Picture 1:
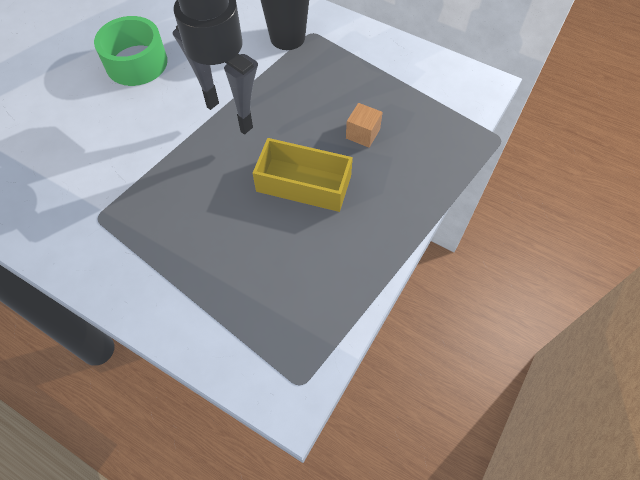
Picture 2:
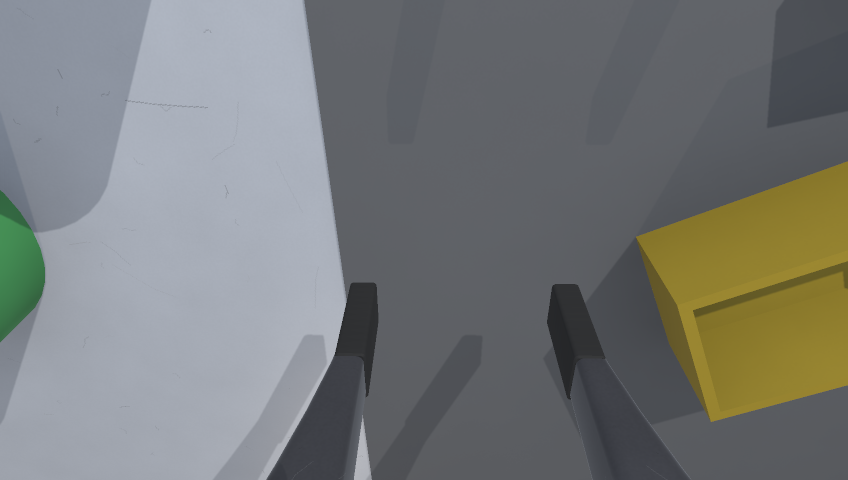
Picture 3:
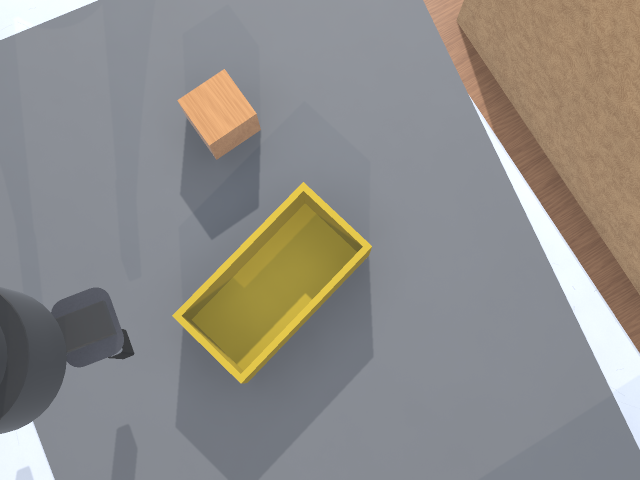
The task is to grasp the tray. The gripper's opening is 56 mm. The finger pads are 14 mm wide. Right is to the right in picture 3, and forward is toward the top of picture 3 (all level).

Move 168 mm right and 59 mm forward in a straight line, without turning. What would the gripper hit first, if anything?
The tray
